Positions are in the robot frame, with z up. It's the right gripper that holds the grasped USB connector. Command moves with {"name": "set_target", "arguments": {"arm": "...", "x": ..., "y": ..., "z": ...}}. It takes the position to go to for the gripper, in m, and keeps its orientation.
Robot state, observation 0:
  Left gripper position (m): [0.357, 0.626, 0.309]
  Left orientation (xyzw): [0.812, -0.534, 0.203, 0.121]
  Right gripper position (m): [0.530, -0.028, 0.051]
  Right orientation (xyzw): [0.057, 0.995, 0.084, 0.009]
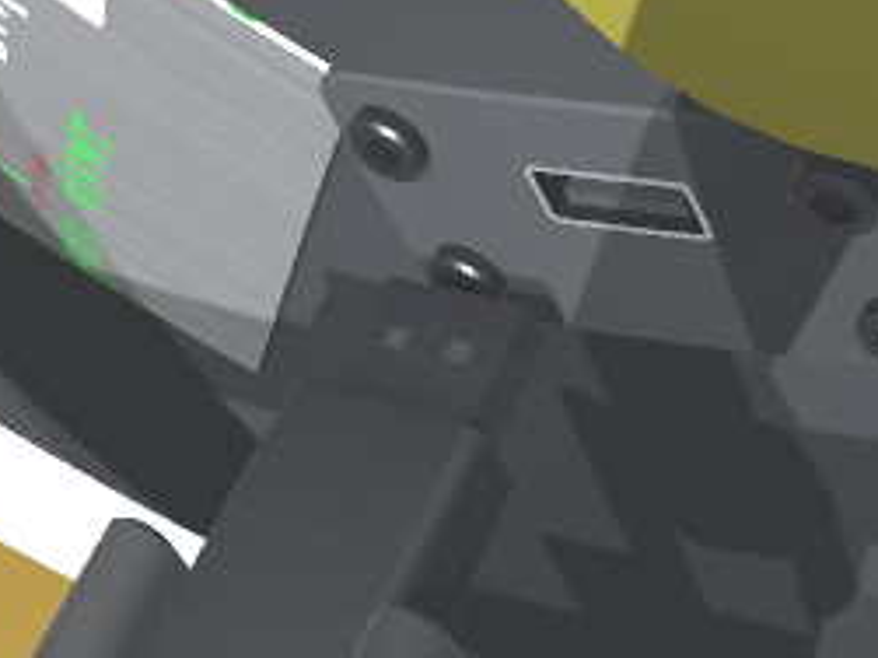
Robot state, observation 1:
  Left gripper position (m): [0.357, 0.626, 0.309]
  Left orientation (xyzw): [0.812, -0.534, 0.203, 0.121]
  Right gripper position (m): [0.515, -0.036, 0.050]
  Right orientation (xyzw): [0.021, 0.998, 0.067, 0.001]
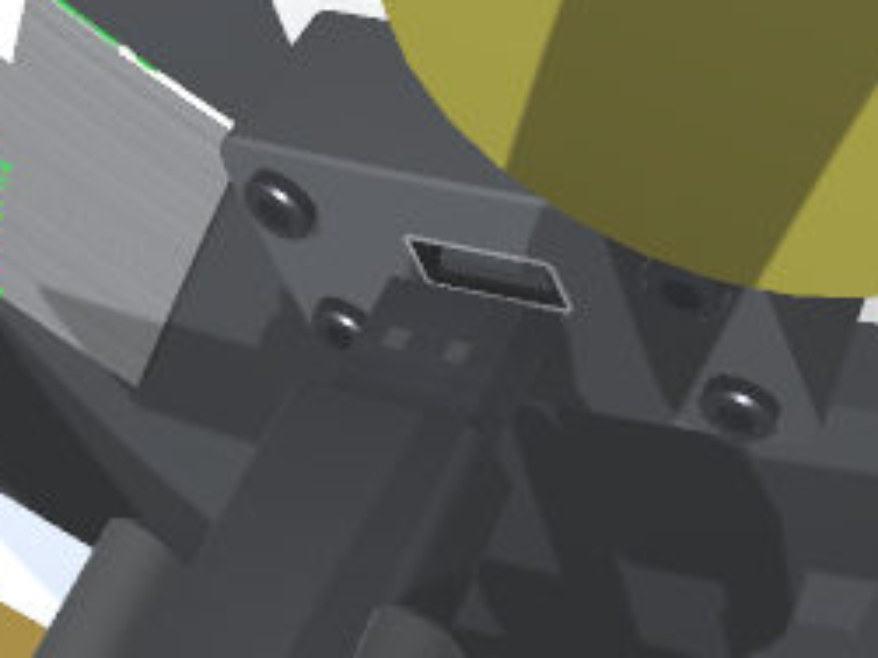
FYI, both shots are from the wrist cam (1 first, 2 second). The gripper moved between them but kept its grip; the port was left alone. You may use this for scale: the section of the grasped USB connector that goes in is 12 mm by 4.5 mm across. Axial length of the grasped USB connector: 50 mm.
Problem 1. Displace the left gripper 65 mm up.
{"name": "set_target", "arguments": {"arm": "left", "x": 0.357, "y": 0.626, "z": 0.374}}
